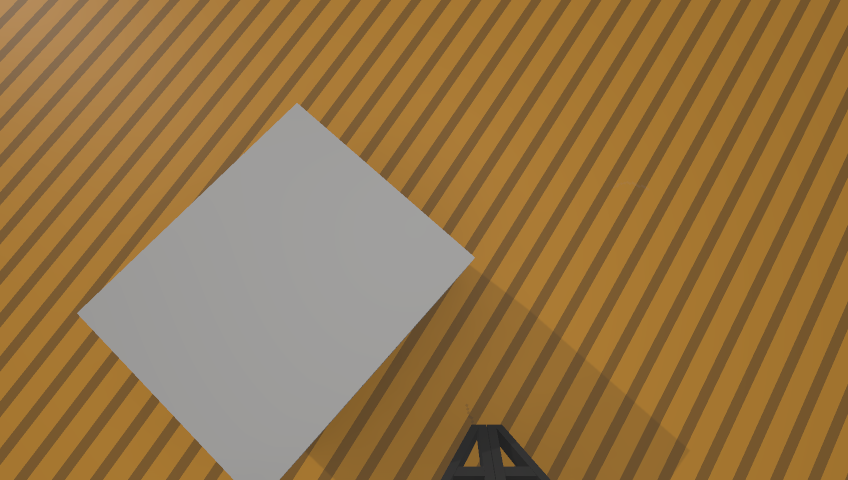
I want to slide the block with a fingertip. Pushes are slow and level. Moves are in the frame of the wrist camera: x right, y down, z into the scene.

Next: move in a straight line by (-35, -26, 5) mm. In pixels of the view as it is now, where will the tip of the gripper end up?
(357, 330)

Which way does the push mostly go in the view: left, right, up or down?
left

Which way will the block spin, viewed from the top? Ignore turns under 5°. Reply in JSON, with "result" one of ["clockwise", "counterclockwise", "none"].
{"result": "none"}

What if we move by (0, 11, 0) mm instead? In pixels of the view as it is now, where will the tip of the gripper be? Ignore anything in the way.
(486, 472)
